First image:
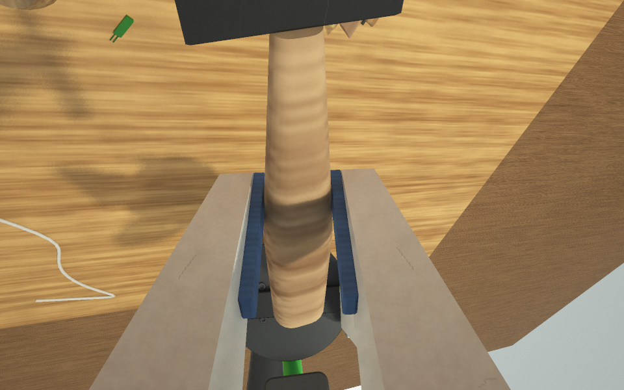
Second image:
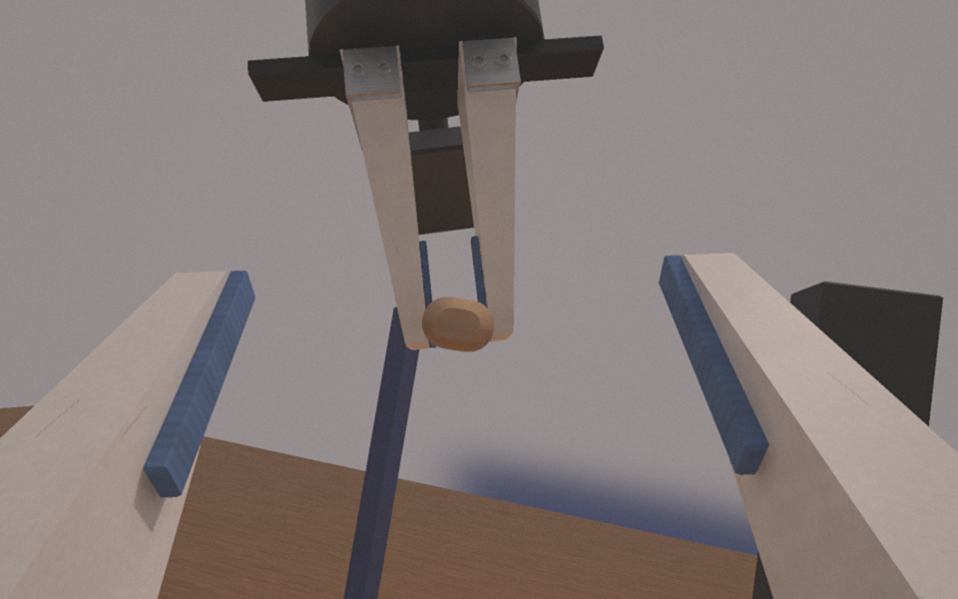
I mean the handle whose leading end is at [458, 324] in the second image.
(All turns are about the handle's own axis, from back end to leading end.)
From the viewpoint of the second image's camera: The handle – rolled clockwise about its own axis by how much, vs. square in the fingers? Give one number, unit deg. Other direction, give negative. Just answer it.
15
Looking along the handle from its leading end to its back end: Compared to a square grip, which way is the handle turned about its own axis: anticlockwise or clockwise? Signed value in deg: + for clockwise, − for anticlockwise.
15
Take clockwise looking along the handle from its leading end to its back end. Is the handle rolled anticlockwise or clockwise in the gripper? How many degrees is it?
15 deg clockwise
